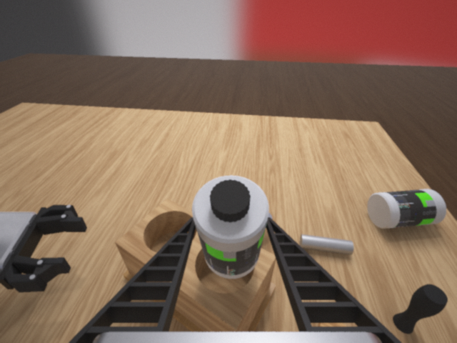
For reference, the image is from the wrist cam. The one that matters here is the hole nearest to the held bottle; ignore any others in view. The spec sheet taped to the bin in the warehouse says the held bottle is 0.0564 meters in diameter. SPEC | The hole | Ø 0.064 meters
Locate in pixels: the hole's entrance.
(224, 263)
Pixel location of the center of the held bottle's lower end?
(231, 249)
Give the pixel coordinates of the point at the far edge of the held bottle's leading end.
(231, 226)
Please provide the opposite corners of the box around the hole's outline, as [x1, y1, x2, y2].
[195, 238, 254, 293]
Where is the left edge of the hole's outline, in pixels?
(195, 262)
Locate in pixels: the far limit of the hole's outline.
(225, 238)
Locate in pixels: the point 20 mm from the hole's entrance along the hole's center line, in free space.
(224, 252)
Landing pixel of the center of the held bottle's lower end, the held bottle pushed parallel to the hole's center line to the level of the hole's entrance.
(231, 262)
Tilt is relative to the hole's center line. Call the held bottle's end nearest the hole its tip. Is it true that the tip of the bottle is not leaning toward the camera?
Yes
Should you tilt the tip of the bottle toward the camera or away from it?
toward
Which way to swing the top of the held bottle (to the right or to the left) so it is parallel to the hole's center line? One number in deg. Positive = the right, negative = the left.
1
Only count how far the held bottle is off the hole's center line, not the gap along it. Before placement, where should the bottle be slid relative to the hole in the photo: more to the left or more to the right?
It should be slid more to the left.
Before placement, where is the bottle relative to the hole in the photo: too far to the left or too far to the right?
It's too far to the right.
